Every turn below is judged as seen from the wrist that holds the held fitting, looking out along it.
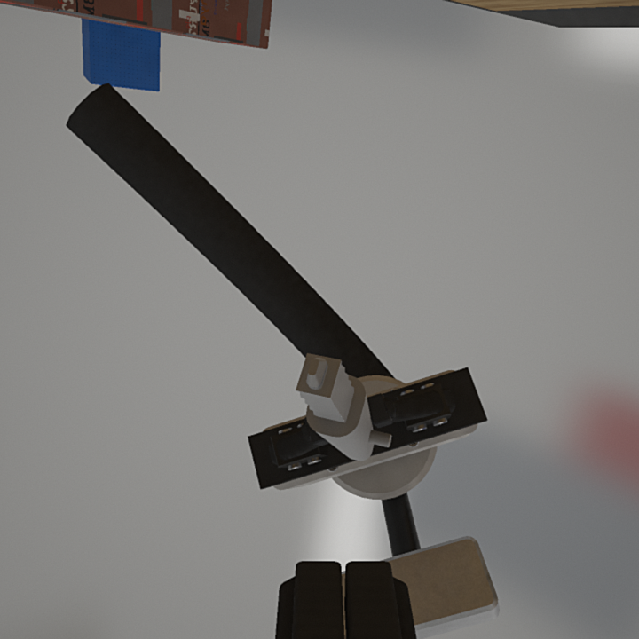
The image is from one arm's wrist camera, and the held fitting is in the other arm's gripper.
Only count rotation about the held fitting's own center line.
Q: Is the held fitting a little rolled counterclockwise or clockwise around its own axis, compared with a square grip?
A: Counterclockwise

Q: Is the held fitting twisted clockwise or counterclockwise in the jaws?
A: Counterclockwise
